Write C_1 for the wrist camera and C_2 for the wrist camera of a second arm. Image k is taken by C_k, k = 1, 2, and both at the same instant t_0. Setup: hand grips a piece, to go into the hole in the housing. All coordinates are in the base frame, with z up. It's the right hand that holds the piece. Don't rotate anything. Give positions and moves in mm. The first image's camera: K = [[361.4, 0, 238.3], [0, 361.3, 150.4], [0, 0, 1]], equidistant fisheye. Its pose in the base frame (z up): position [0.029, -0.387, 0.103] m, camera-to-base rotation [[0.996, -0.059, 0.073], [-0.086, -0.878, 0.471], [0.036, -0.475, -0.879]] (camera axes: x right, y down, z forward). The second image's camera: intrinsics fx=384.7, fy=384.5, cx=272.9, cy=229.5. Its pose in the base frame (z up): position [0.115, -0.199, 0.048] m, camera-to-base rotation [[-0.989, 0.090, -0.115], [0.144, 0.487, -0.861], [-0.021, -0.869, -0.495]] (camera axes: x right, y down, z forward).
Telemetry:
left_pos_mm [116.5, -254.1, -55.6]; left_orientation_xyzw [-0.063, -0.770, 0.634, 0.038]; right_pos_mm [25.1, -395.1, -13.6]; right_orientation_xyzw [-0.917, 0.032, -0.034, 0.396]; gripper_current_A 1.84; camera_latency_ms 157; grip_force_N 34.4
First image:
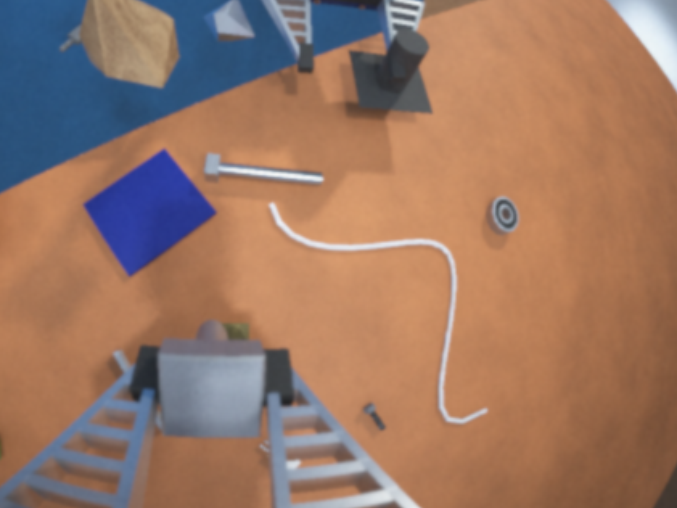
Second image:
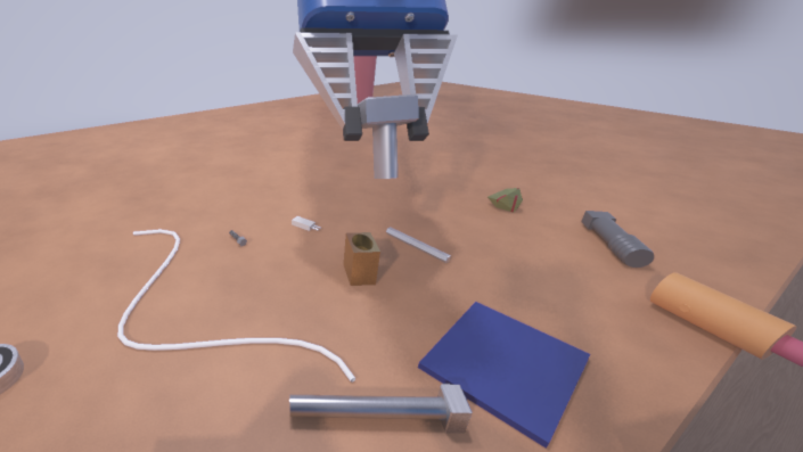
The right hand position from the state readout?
[25.1, -395.1, -13.6]

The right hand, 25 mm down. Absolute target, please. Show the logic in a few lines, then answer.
Now at [25.1, -395.1, -13.6]
Move by [0.0, 0.0, -25.0]
x: 25.1 + 0.0 = 25.1
y: -395.1 + 0.0 = -395.1
z: -13.6 - 25.0 = -38.6
Answer: [25.1, -395.1, -38.6]
